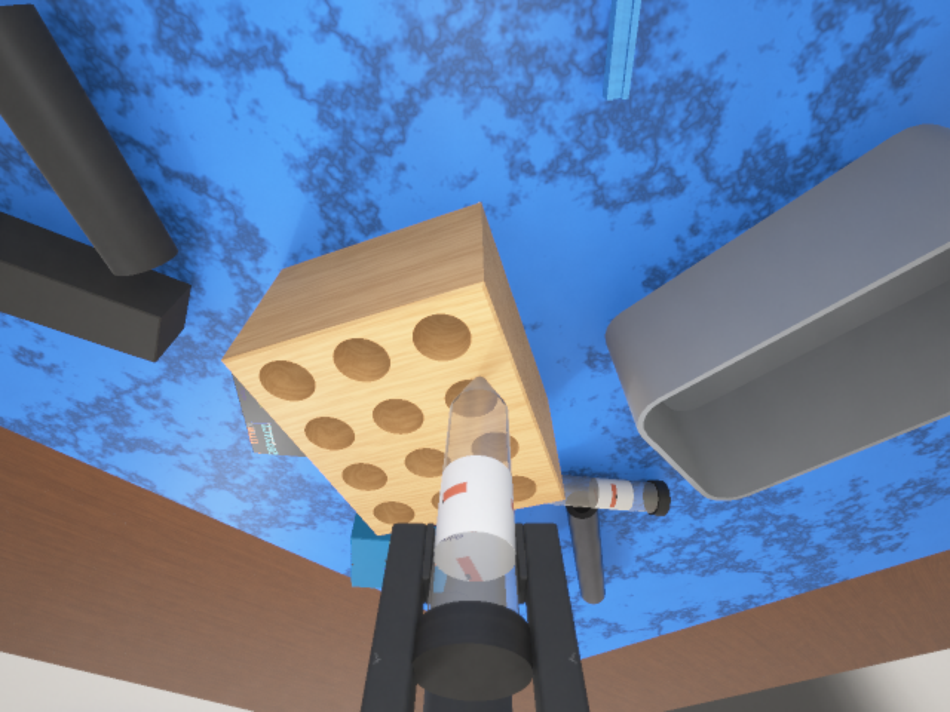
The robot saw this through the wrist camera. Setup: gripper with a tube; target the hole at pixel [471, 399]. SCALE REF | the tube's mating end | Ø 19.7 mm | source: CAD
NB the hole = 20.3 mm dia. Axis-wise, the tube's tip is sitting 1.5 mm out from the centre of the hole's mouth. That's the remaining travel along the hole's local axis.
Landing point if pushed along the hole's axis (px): (479, 379)
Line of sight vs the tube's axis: 36.0°
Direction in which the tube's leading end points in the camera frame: [0.03, -0.54, 0.84]
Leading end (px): (479, 381)
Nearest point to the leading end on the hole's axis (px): (471, 401)
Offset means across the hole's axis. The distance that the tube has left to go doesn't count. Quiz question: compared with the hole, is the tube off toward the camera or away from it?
Toward it
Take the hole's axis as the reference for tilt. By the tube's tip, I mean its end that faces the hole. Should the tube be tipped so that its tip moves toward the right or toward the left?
Its tip should move toward the left.
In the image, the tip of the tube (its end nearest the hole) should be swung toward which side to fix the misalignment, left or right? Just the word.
left
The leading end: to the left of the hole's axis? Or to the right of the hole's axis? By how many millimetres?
3 mm right
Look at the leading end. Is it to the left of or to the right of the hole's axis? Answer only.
Right
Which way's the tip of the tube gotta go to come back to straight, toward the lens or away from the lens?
Toward
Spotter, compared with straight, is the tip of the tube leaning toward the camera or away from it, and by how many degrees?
Away from the camera, 6.2°
